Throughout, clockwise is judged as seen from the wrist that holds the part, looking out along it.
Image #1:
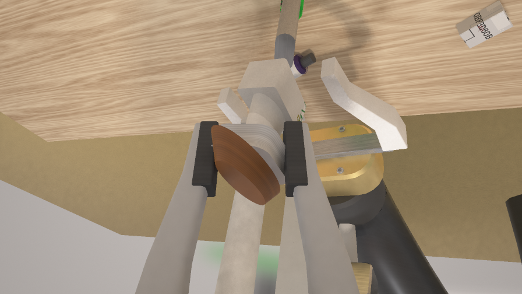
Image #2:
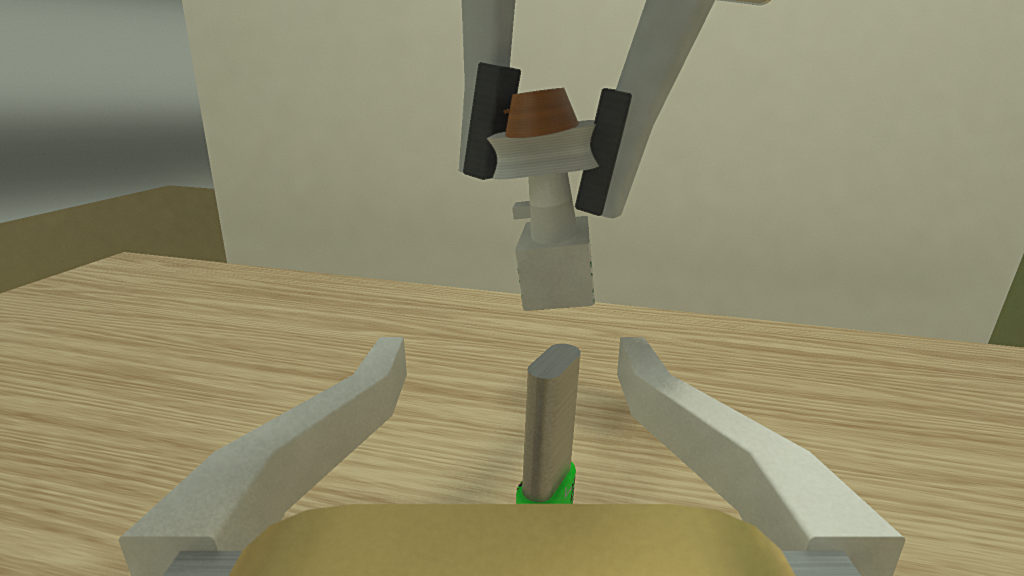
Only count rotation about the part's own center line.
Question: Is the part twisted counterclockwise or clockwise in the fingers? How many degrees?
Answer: Counterclockwise, 24°
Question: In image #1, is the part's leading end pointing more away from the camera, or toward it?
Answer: Away
